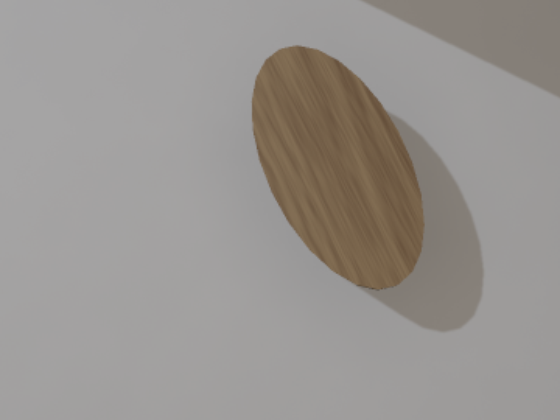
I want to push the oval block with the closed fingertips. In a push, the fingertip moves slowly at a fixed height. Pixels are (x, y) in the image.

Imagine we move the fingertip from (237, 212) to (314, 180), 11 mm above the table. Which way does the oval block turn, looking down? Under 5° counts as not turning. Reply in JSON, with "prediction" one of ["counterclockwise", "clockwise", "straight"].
{"prediction": "straight"}
